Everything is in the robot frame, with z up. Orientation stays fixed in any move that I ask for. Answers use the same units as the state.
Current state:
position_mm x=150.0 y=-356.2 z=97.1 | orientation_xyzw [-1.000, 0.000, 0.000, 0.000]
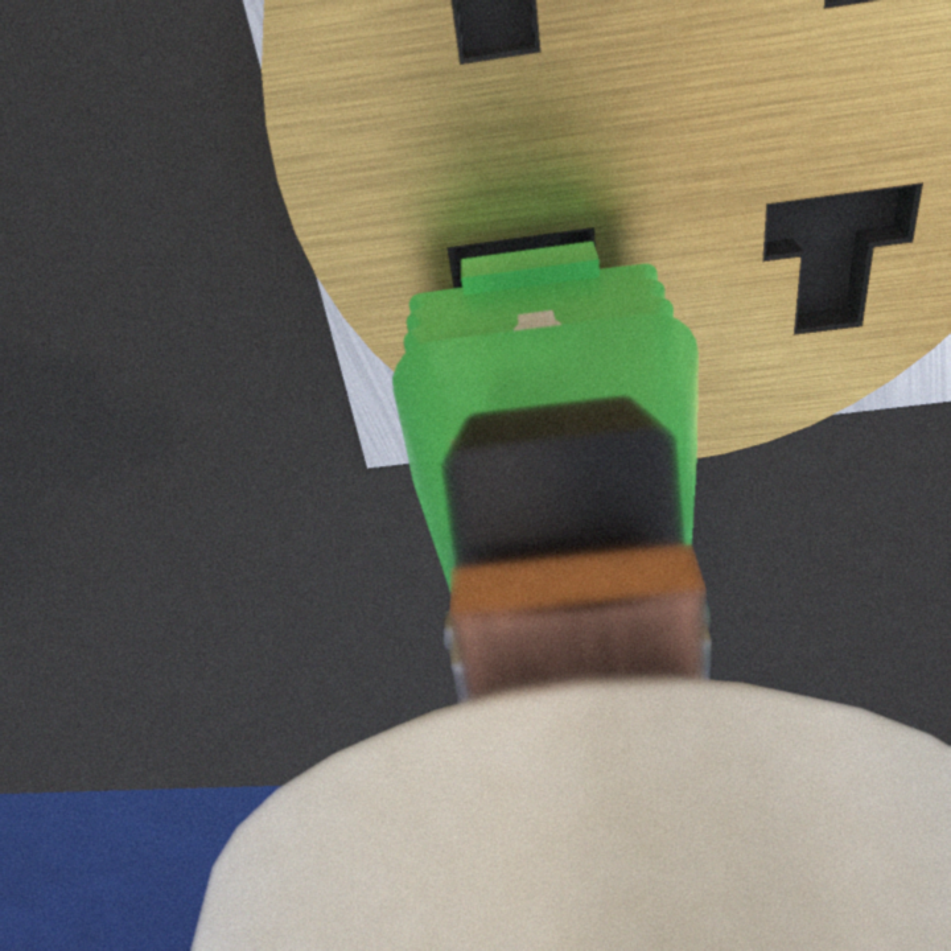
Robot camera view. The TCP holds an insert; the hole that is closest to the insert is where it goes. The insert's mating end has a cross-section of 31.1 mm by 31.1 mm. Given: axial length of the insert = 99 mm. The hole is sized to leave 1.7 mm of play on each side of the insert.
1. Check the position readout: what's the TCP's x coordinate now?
150.0 mm
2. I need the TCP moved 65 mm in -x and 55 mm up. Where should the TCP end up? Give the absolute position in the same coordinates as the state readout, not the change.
x=85.0 y=-356.2 z=152.1
